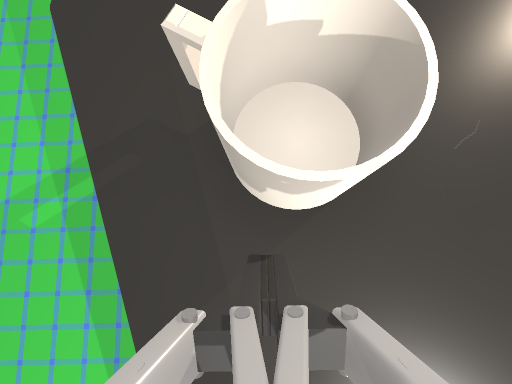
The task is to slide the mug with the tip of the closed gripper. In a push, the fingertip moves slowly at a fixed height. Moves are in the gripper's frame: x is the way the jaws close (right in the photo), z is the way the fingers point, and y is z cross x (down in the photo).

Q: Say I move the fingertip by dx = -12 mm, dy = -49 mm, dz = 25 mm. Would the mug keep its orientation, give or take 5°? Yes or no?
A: No

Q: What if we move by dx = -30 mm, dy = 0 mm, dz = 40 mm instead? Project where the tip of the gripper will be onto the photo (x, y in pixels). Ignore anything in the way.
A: (211, 231)

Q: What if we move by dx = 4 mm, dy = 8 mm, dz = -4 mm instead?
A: (277, 292)
